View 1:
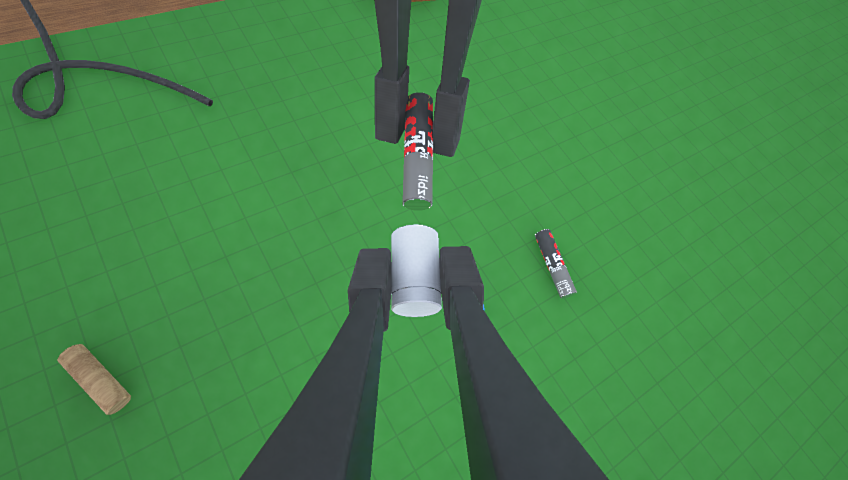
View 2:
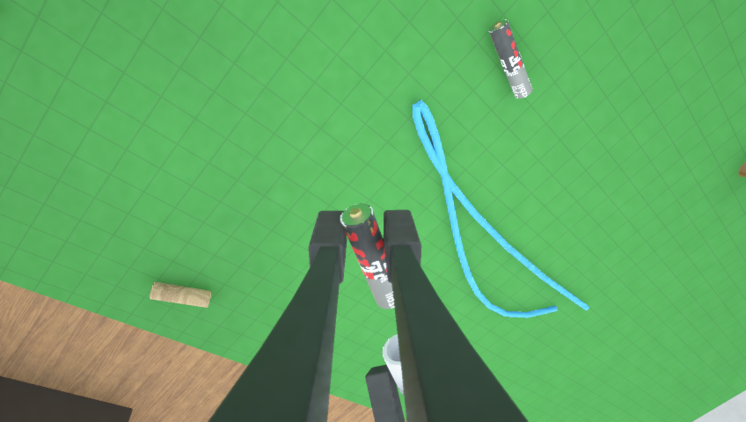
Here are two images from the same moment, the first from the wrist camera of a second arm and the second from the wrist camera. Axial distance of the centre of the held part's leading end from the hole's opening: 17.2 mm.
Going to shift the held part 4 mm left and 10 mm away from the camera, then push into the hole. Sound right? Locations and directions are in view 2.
No. That move goes the wrong way. Swing the held part's tail end 6° away from the camera, pivoting on its tip. Move the held part 4 mm left and 10 mm towards the camera. Then push it straight in.
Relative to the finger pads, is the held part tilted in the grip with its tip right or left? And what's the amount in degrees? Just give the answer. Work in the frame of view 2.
15° right
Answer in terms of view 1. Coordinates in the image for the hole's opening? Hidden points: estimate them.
[414, 235]
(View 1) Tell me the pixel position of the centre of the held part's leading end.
[417, 204]
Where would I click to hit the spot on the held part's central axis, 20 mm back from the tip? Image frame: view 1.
[418, 155]
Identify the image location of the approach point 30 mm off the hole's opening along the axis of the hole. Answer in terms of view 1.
[412, 156]
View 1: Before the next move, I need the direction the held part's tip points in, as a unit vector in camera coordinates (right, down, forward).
[-0.01, 0.94, -0.35]
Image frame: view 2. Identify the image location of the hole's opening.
[400, 348]
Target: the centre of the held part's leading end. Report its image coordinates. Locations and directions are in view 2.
[389, 297]
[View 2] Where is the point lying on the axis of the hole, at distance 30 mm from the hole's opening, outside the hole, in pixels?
[376, 297]
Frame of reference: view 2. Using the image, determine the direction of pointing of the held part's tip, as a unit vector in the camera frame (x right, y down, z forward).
[0.26, 0.72, 0.64]
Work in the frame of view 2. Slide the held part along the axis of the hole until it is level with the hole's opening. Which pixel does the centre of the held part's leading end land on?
[401, 325]
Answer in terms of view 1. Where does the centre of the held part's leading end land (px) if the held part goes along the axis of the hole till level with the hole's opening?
[418, 249]
